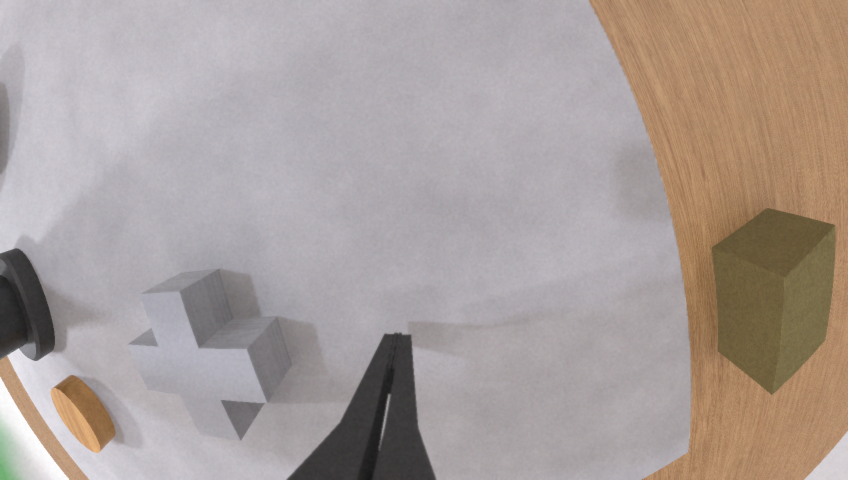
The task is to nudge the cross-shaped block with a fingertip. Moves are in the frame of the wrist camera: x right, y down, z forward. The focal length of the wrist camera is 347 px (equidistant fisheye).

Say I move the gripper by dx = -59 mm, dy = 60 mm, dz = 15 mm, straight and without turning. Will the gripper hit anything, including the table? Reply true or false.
false

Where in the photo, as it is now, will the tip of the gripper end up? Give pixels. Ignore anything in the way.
(282, 443)
